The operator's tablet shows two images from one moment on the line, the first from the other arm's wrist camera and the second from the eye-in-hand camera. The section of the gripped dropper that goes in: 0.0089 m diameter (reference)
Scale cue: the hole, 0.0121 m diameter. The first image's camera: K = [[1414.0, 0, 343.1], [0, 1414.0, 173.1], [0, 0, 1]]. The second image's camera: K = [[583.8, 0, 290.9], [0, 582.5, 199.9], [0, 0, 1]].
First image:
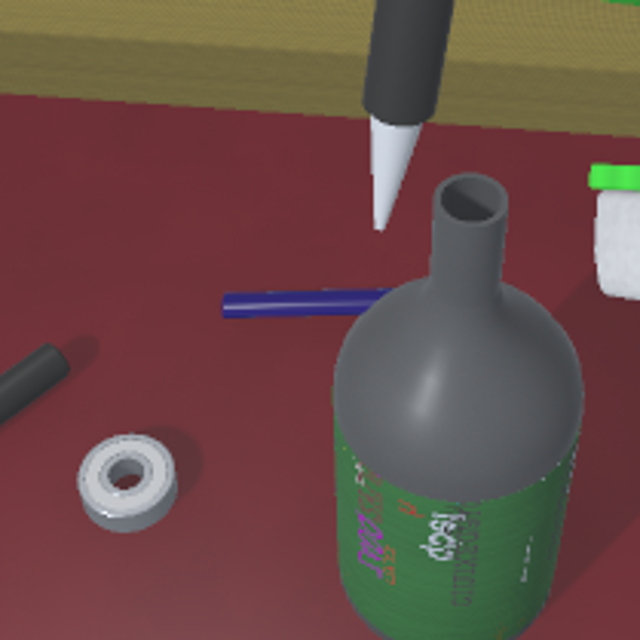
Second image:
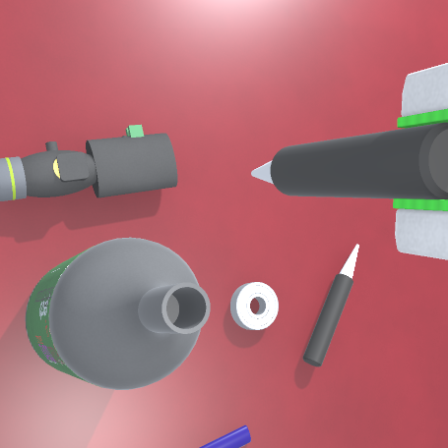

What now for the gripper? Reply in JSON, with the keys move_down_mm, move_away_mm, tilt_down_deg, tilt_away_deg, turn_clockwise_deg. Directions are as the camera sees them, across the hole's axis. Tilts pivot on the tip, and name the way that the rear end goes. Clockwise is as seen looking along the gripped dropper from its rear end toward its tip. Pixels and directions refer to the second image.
{"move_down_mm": 30.9, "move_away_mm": -19.6, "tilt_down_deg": -10, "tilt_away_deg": 8, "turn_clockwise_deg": 0}
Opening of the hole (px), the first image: (471,199)
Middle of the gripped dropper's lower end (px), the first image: (379,227)
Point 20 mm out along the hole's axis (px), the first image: (476,125)
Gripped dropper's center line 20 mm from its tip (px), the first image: (395,128)
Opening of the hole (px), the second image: (186,307)
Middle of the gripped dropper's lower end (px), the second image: (254,173)
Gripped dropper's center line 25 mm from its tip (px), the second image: (294,170)
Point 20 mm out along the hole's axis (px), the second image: (213,306)
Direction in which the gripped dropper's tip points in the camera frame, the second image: [-0.43, -0.02, 0.90]
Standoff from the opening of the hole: 26 mm
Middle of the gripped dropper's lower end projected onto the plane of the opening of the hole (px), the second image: (216,192)
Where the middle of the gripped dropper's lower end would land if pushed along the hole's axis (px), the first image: (379,326)
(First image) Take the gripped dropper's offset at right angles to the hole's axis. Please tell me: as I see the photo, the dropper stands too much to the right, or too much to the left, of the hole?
Too much to the left
